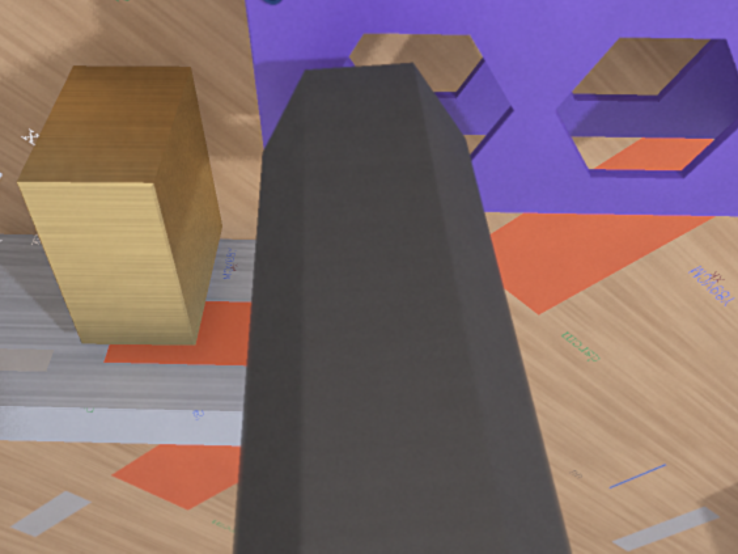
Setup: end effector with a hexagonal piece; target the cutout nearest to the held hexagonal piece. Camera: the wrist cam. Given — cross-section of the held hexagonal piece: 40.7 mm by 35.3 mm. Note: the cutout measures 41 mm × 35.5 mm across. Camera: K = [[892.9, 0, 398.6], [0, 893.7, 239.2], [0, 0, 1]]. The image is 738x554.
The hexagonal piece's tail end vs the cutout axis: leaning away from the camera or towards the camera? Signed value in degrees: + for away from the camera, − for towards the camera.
-6

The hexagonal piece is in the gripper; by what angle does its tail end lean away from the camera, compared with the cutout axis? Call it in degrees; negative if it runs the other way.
-6

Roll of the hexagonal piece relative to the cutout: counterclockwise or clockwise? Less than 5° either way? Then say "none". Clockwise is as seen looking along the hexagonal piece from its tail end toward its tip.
none

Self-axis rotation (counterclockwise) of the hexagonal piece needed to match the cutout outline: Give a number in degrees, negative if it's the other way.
-2

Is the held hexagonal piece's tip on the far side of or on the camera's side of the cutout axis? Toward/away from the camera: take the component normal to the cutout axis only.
far side

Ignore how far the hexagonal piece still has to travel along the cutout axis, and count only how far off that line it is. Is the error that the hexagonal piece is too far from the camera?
Yes

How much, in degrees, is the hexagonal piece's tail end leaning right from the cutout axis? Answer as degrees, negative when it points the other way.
5

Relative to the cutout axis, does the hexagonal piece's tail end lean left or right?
right
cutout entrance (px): x=415, y=108
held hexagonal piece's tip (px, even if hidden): x=364, y=142
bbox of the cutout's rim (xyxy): [321, 33, 509, 174]
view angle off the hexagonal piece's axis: 32°
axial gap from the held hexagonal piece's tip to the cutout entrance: 9.4 mm
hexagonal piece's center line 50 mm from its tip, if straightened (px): x=350, y=337
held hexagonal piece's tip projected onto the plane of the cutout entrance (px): x=366, y=113
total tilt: 8°
